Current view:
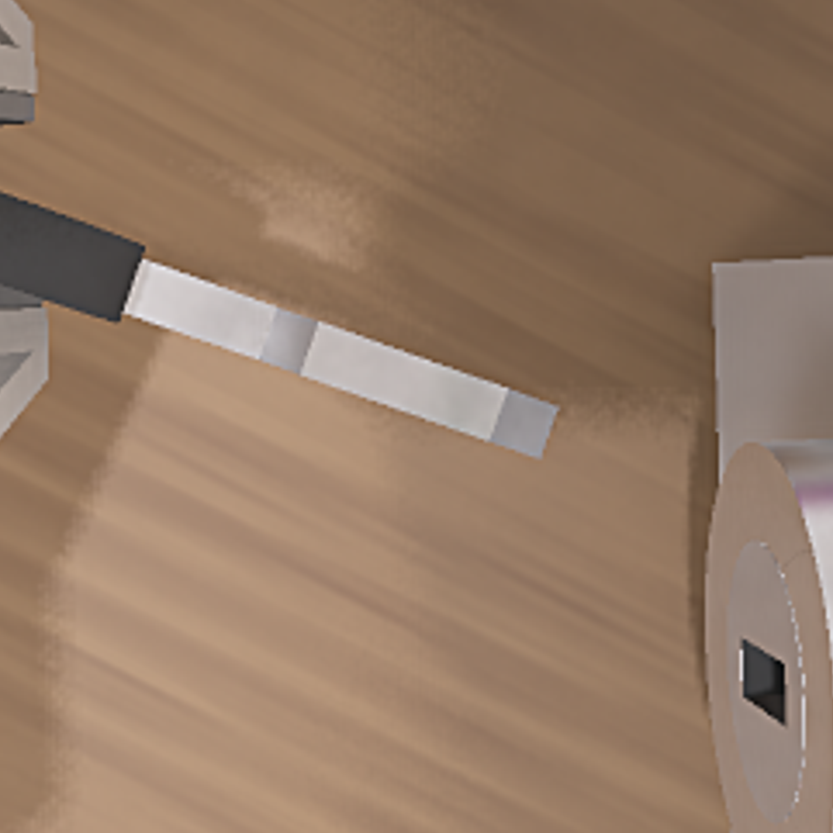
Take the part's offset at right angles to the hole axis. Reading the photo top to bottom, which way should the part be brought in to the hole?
Toward the bottom
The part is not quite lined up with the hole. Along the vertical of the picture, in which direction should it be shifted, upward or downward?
Downward
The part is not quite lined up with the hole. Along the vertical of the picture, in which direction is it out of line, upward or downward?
Upward
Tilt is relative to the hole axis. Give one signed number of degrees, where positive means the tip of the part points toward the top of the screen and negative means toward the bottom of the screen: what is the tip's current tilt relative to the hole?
-22
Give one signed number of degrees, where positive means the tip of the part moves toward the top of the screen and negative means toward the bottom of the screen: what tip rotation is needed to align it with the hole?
22
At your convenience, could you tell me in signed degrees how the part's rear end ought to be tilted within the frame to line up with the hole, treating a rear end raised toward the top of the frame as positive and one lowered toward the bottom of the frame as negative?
-22°
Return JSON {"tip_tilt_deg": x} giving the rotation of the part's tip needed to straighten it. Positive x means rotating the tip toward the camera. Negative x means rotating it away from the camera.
{"tip_tilt_deg": 5}
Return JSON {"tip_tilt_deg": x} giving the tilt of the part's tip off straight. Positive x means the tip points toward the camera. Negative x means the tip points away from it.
{"tip_tilt_deg": -5}
